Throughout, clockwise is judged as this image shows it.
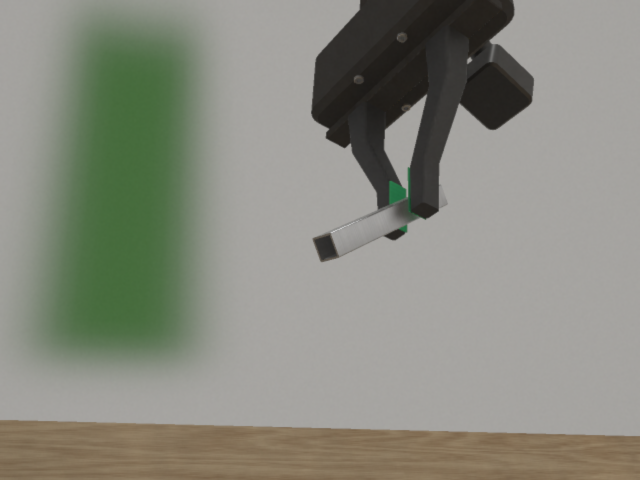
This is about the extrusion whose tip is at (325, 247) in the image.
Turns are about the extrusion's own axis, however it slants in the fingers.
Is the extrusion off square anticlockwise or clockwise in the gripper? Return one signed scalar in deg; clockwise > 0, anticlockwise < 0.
15

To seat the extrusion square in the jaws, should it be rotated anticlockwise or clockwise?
anticlockwise
